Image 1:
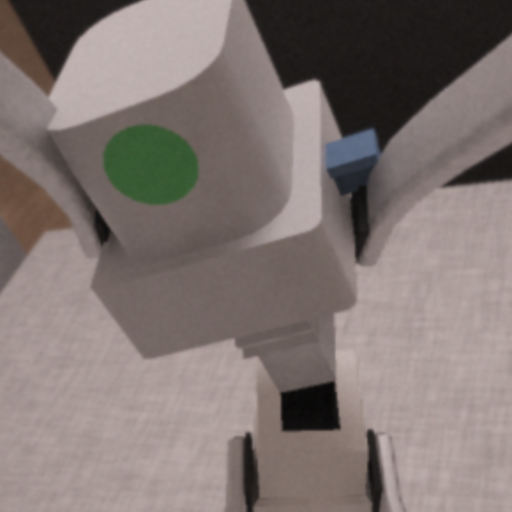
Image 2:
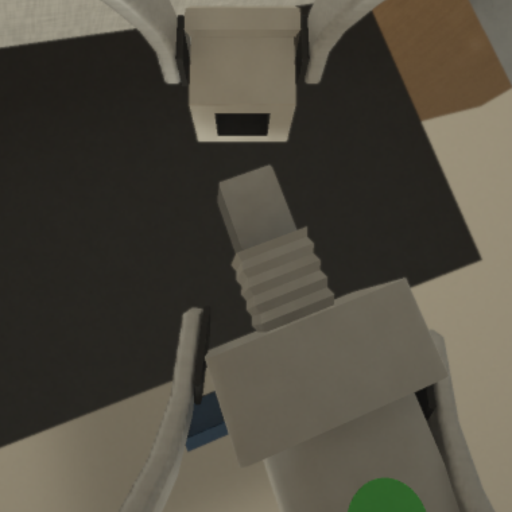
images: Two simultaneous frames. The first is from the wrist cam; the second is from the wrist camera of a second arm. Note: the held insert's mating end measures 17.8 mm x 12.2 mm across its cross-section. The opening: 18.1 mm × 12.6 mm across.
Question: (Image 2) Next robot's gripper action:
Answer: Tilt the held insert's back end 20° left, pivoting on its tip. Roll it 4° counterclockwise, as seen from its back end. Then slide it straight in.
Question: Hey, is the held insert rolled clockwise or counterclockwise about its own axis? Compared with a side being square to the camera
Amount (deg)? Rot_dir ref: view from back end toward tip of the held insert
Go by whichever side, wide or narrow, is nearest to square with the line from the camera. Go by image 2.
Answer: clockwise, 8°
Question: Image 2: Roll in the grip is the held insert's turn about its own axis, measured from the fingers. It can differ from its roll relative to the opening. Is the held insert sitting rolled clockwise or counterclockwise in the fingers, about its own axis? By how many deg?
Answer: clockwise, 4°
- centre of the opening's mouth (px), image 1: (308, 397)
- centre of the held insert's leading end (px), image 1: (309, 355)
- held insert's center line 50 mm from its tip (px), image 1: (209, 171)
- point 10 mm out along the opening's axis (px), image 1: (308, 367)
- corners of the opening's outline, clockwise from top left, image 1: (279, 368), (334, 366), (340, 430), (281, 431)
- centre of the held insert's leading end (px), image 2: (242, 182)
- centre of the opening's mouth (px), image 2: (242, 125)
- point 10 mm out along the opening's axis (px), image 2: (242, 166)
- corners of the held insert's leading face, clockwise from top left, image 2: (219, 182), (269, 164), (262, 182), (217, 198)
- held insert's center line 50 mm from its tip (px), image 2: (328, 413)
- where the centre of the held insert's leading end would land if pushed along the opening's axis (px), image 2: (242, 125)
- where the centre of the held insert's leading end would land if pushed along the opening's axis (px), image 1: (309, 397)
